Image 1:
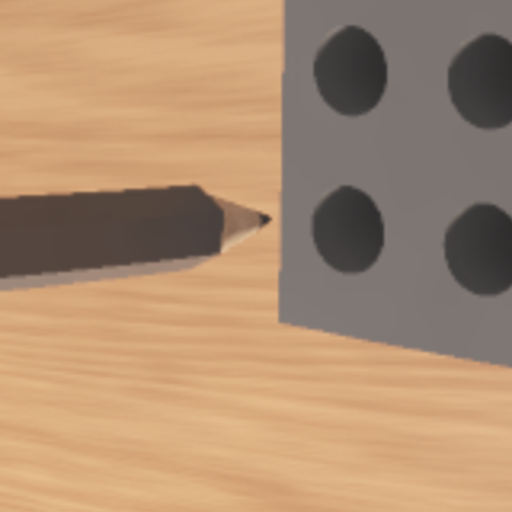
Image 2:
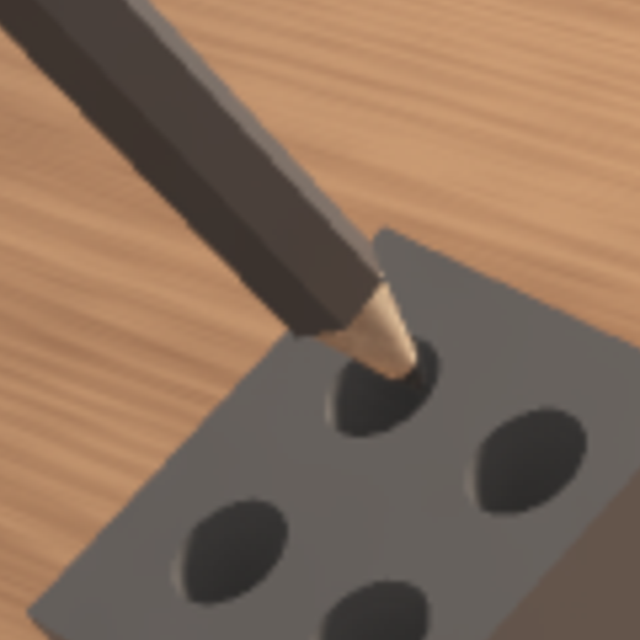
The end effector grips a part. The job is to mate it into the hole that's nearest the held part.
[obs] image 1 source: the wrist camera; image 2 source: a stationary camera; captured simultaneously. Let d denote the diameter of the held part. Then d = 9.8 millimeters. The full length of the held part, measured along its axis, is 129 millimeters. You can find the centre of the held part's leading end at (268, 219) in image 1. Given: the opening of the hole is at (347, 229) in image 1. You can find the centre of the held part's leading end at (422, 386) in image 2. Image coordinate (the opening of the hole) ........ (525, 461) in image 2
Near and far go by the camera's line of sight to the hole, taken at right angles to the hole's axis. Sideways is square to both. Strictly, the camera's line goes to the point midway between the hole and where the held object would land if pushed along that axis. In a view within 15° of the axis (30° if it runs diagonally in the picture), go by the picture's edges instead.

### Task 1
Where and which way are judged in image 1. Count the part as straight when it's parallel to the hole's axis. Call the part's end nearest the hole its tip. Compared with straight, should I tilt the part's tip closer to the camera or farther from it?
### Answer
Closer to the camera.
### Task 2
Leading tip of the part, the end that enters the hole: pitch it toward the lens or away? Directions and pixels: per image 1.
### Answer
Toward the lens
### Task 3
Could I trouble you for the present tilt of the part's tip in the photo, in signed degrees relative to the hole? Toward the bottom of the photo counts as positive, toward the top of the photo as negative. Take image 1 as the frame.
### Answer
+4.7°
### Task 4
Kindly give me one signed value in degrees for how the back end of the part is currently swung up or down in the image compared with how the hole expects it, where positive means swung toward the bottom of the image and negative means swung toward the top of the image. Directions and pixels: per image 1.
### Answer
-4.7°
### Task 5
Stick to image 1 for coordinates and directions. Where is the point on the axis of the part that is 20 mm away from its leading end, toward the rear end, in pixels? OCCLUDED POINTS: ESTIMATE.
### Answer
(155, 231)
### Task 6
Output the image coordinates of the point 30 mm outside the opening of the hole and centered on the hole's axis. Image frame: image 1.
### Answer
(184, 274)
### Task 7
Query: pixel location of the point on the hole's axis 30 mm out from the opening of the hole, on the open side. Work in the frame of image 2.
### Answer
(364, 231)
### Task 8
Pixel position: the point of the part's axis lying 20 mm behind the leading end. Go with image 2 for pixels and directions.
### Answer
(290, 244)
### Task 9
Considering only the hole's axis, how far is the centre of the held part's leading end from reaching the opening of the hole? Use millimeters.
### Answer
15 mm
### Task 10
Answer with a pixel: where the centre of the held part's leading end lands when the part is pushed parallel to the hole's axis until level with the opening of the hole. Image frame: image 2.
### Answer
(500, 496)
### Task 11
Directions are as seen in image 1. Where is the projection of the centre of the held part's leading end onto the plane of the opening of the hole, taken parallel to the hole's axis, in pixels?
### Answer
(344, 199)
